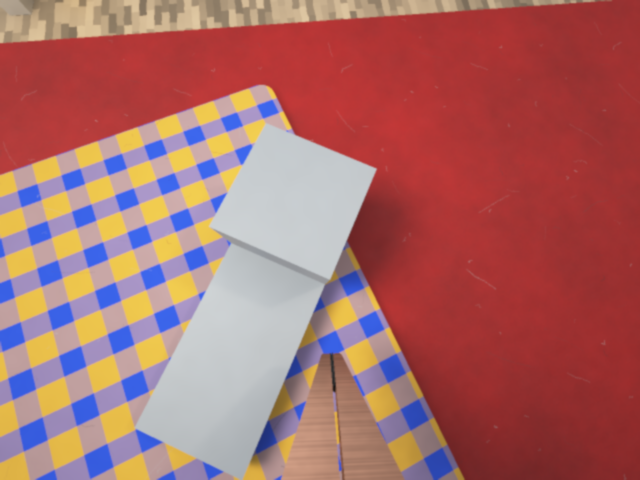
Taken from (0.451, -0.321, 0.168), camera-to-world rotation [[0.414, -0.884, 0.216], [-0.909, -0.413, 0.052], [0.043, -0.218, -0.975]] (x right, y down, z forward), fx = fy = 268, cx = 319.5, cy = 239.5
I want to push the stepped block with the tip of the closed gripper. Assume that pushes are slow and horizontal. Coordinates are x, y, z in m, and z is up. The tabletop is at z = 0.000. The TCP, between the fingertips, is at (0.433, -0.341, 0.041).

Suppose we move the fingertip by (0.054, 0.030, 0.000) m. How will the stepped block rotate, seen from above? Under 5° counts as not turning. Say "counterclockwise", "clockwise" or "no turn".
counterclockwise

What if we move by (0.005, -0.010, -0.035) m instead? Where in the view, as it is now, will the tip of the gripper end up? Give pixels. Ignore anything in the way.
(345, 342)

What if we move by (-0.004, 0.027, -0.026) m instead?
(277, 331)

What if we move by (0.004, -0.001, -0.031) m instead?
(331, 337)
